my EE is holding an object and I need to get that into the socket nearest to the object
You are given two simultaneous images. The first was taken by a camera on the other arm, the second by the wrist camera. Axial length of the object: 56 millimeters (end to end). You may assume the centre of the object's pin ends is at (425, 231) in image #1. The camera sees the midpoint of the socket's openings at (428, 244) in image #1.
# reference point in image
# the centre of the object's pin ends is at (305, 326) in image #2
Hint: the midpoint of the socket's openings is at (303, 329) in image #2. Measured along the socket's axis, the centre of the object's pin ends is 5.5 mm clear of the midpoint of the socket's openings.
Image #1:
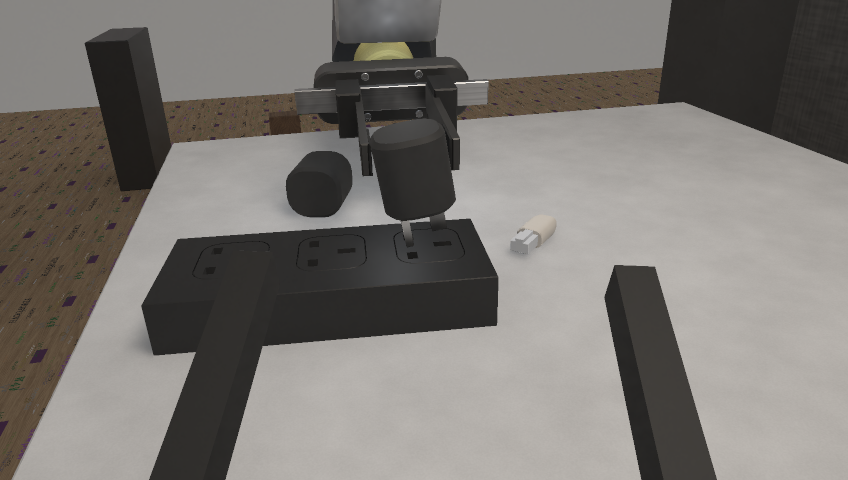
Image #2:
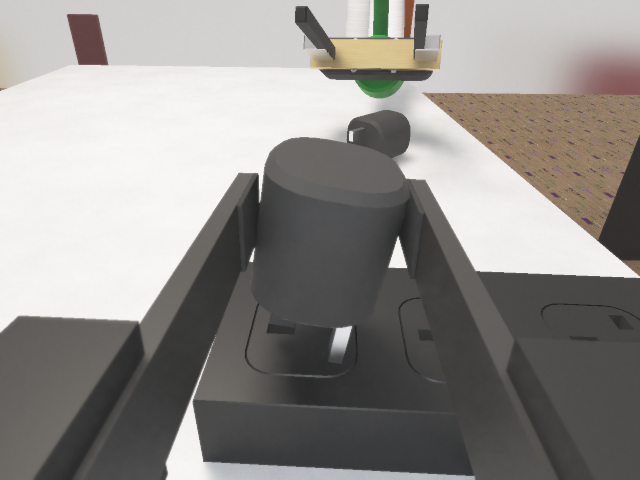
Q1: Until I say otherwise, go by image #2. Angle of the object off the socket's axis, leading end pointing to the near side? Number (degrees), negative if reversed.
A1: 0
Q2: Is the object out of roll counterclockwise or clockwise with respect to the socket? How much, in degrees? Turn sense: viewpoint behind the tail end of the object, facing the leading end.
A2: 0°
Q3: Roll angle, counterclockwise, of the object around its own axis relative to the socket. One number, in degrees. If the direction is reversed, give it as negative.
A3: 0
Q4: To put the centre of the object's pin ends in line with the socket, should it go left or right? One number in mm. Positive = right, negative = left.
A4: -0.5
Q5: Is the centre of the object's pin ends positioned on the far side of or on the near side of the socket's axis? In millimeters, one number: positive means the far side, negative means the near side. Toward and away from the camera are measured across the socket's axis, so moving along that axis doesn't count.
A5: -4.7
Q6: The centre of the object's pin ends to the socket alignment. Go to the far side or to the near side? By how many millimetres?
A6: far side, 4.7 mm
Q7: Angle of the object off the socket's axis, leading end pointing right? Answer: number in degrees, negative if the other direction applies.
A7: -9
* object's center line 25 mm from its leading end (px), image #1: (416, 188)
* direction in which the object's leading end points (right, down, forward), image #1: [0.17, 0.88, 0.44]
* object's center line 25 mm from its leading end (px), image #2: (319, 261)
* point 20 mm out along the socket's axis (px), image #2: (303, 280)
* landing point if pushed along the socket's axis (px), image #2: (305, 339)
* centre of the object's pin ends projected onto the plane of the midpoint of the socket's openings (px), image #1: (425, 241)
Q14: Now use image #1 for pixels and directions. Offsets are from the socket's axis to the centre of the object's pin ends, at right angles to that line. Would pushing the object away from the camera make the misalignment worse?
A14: Yes
